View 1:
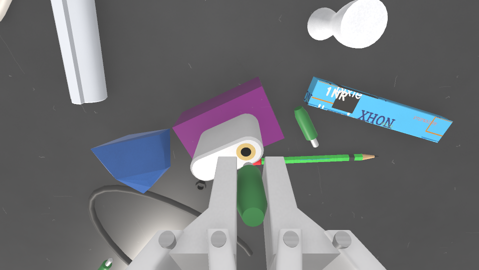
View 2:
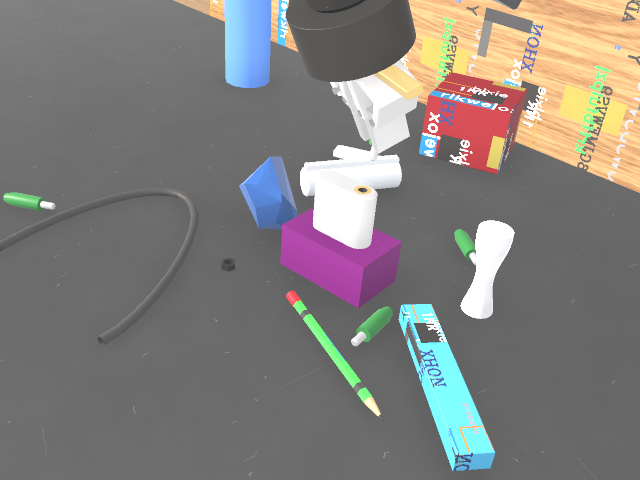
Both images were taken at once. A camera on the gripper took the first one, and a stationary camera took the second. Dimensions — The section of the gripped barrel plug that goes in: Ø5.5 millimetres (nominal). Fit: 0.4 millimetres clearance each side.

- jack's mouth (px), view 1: (245, 152)
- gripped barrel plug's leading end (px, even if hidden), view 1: (248, 166)
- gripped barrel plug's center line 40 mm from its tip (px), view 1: (252, 213)
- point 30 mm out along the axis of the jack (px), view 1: (247, 182)
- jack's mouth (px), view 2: (362, 190)
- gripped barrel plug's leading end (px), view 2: (372, 159)
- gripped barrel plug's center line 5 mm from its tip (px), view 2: (374, 152)
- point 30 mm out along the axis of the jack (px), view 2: (367, 149)
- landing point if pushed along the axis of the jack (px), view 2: (368, 189)
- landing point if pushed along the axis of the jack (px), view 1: (246, 145)

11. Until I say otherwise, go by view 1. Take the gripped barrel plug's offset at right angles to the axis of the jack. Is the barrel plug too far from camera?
No

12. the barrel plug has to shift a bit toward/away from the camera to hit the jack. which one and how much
away, 4.2 mm

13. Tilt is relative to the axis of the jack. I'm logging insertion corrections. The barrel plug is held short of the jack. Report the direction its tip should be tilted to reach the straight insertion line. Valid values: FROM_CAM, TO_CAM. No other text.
TO_CAM

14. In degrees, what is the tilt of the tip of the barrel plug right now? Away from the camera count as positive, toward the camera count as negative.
+10.1°
